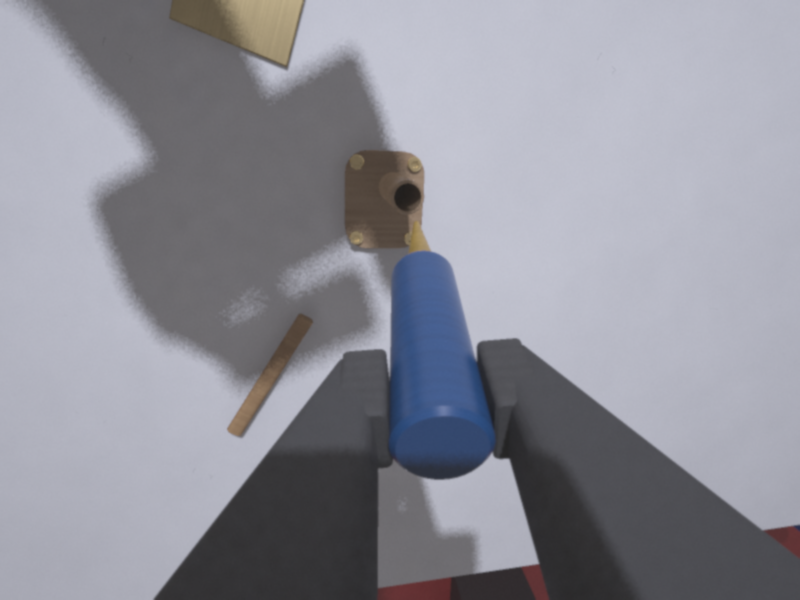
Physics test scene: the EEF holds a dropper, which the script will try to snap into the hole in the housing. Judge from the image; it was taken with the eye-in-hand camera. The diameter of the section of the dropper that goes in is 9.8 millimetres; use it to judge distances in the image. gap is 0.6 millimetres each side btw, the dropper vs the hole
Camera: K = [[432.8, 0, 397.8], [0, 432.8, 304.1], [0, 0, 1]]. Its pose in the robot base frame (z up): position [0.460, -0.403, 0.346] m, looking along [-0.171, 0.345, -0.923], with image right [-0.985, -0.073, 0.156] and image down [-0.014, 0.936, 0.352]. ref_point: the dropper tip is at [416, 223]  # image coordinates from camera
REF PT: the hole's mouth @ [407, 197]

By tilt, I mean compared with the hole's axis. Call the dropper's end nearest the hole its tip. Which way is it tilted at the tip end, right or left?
right
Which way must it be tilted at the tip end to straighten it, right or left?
left
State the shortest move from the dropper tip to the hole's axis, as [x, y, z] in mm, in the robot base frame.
[-1.4, -5.5, 0.0]
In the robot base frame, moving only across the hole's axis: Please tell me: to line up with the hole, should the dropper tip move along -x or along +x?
-x
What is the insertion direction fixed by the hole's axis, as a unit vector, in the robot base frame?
[0.00, 0.00, -1.00]
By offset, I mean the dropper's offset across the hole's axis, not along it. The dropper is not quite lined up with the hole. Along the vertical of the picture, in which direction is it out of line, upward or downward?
Downward
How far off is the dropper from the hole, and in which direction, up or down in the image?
5.4 mm down
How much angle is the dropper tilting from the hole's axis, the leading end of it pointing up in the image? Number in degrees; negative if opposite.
10.8
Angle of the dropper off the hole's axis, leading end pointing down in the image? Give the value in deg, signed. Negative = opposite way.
-10.8
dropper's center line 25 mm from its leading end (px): [420, 255]
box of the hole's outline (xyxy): [394, 183, 421, 211]
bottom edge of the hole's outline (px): [407, 211]
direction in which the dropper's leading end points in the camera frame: [-0.01, -0.53, 0.85]
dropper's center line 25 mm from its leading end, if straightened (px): [433, 239]
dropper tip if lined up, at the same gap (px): [421, 207]
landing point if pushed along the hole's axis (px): [403, 211]
